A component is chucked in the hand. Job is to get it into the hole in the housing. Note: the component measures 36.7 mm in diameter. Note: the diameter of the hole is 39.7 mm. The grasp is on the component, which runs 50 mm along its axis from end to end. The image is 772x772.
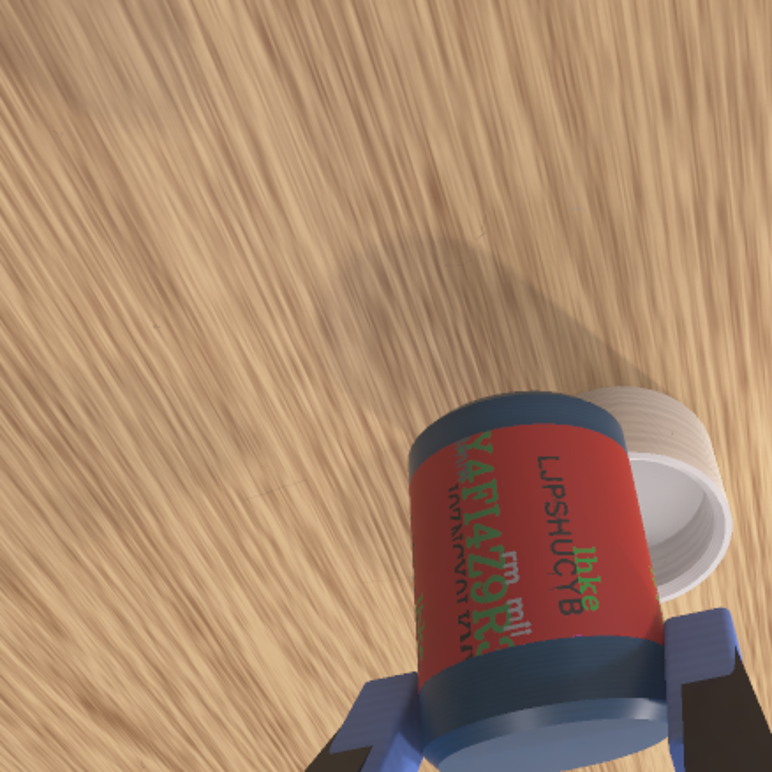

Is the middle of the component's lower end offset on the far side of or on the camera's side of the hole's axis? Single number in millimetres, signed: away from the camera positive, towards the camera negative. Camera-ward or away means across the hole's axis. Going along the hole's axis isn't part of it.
-40.8

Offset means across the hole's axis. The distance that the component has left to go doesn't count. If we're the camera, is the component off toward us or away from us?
toward us

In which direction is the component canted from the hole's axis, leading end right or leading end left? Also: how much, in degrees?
left, 5.6°

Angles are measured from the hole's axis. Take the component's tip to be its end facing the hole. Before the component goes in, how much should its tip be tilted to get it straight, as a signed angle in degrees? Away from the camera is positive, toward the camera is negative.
+22.5°

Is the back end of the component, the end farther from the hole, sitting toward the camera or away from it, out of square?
Away from it
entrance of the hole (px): (625, 536)
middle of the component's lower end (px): (516, 445)
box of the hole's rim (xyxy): [535, 465, 716, 599]
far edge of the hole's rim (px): (626, 599)
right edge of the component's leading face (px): (610, 431)
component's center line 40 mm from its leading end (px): (547, 680)
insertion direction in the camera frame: [-0.05, -0.57, 0.82]
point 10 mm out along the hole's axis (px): (629, 570)
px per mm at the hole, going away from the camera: 3.4
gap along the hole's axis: 18.6 mm
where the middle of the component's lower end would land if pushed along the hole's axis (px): (518, 386)
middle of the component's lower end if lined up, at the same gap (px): (633, 601)
